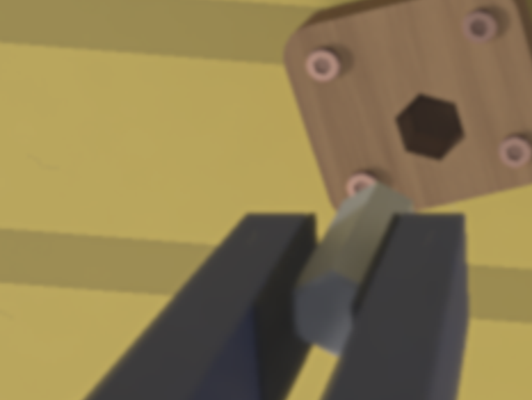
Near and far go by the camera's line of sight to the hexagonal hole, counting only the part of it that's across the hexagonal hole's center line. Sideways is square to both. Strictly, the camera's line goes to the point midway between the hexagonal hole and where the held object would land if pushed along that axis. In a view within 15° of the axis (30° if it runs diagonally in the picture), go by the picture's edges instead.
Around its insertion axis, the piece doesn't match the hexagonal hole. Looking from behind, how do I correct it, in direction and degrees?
Counter-clockwise by 14.0°
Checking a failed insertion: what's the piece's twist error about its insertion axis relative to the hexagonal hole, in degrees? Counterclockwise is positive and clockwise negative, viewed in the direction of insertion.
-14.0°
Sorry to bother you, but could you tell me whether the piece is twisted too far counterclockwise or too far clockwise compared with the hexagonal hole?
Clockwise
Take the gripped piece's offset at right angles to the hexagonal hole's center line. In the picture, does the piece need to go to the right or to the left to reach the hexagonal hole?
It needs to go to the right.
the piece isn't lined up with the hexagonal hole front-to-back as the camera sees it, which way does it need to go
back, away from the camera
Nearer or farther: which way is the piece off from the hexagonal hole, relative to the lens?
Nearer
